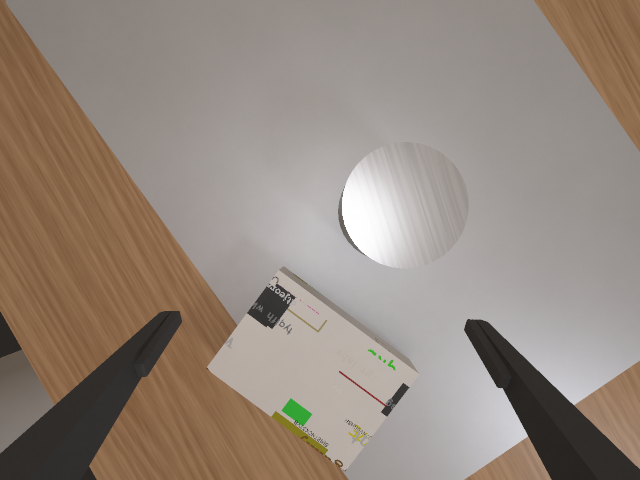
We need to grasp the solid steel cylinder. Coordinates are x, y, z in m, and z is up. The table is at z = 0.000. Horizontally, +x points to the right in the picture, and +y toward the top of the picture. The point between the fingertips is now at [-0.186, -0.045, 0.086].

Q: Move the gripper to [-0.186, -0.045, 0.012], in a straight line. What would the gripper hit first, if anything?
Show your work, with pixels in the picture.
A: Path of the gripper's tip: [322, 319] to [323, 279]
Height above the table: 0.086 m to 0.012 m
Nothing is in the way.
Answer: Nothing
